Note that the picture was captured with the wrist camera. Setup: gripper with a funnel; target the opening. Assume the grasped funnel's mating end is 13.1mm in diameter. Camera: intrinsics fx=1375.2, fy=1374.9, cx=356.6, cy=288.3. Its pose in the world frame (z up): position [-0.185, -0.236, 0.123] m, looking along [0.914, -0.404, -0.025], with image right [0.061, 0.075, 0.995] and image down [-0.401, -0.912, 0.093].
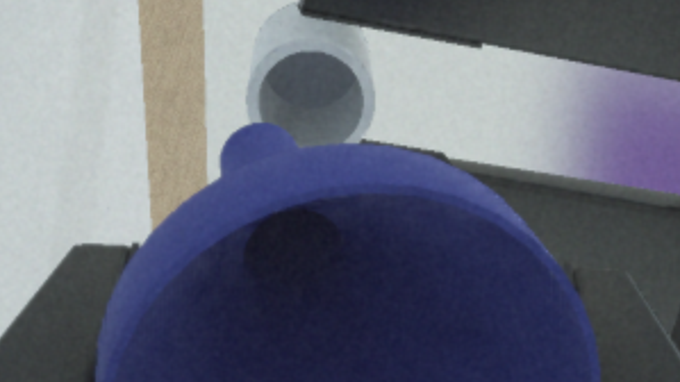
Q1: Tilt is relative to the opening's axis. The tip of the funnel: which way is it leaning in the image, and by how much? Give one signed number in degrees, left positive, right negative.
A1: 9°
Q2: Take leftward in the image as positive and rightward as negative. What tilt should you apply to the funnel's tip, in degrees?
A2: -9°
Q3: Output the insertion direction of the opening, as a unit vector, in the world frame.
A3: [1.00, 0.00, -0.09]
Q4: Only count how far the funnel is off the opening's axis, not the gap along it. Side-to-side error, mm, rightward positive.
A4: -6.5 mm
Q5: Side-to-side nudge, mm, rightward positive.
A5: 6.5 mm
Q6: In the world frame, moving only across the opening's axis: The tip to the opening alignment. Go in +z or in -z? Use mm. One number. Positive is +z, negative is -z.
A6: 6.4
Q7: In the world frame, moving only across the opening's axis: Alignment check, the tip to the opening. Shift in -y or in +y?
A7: +y
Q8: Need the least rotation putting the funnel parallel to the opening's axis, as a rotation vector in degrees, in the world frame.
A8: [0, -9, 0]
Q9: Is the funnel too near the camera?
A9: No
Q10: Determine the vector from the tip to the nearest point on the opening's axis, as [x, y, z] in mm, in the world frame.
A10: [0.6, 2.0, 6.4]
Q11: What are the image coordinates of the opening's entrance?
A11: [310, 102]
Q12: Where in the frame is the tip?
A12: [259, 161]
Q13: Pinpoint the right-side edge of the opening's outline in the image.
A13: [363, 106]
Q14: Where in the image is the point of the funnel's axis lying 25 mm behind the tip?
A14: [286, 233]
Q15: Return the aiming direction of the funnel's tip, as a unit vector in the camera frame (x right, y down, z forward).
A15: [-0.18, -0.41, 0.89]
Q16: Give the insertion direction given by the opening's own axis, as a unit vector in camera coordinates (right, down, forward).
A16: [-0.03, -0.41, 0.91]
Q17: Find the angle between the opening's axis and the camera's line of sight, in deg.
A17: 16°
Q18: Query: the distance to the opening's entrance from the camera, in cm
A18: 19.8 cm
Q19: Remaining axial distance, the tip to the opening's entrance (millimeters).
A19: 21.1 mm
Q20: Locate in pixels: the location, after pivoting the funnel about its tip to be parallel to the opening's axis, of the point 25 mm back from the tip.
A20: [252, 232]
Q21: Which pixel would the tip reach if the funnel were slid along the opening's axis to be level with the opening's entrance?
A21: [264, 113]
